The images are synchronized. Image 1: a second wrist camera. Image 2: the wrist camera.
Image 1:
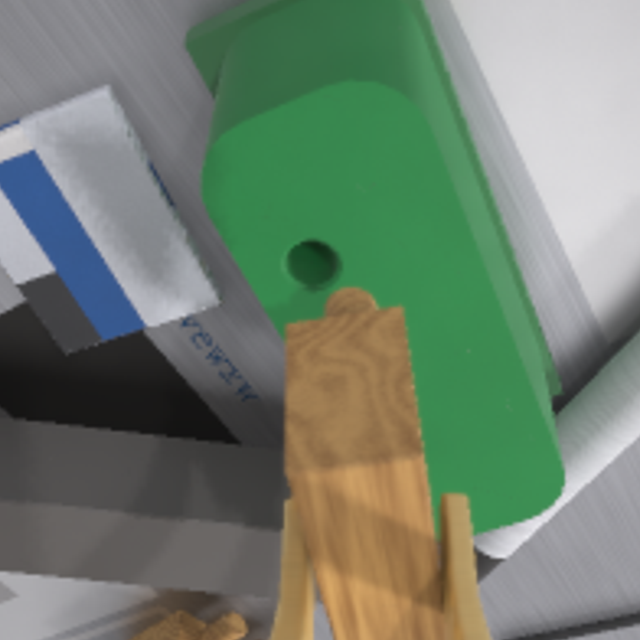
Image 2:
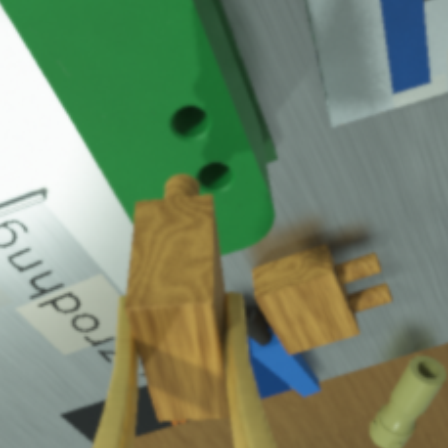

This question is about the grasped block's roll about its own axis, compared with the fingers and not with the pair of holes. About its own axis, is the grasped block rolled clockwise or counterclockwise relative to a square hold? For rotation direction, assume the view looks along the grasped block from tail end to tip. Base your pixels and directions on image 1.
counterclockwise

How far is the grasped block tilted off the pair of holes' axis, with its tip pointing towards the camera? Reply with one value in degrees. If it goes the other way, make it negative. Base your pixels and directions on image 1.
-1

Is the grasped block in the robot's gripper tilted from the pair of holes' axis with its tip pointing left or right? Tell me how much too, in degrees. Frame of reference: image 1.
3° left

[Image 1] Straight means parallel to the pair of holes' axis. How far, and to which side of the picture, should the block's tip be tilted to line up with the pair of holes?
3° to the right

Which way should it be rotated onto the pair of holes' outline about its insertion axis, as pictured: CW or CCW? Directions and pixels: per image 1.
CCW

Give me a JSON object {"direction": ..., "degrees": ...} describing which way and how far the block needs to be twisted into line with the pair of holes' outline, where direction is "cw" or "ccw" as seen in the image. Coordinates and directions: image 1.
{"direction": "ccw", "degrees": 14}

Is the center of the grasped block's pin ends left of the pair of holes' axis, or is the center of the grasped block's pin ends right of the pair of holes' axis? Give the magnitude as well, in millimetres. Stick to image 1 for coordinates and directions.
4 mm right

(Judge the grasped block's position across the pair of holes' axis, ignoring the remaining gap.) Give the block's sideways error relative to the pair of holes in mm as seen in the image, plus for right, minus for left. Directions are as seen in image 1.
+4 mm

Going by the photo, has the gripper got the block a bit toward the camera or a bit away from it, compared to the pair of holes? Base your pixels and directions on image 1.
A bit toward the camera, 5 mm.

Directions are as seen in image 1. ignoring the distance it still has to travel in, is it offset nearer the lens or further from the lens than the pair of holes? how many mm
nearer the lens, 5 mm

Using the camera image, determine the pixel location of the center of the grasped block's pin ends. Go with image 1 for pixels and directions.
[359, 353]

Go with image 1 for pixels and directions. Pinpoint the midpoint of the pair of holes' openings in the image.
[333, 305]

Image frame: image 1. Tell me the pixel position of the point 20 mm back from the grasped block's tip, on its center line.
[366, 440]

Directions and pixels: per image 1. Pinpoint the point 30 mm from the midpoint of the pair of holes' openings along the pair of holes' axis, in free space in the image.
[330, 425]

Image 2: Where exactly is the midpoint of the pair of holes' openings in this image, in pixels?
[203, 151]

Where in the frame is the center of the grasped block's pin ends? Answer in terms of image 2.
[187, 215]

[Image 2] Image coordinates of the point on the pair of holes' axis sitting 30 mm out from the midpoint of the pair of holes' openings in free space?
[209, 232]

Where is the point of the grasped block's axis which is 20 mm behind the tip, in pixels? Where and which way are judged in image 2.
[185, 277]

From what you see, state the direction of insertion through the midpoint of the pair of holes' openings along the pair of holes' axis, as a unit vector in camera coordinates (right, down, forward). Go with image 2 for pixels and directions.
[0.00, -0.74, 0.68]

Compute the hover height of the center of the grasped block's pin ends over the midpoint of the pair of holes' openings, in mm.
19

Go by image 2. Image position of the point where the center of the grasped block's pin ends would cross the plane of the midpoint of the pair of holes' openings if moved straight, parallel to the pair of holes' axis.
[185, 167]

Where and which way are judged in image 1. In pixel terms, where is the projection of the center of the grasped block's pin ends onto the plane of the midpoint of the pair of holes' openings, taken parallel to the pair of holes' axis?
[358, 282]

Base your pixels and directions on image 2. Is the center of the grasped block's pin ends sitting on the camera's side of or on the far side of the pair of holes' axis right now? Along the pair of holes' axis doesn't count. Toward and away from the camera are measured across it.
far side

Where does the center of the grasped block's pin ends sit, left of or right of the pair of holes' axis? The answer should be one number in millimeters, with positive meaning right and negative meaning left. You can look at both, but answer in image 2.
-5
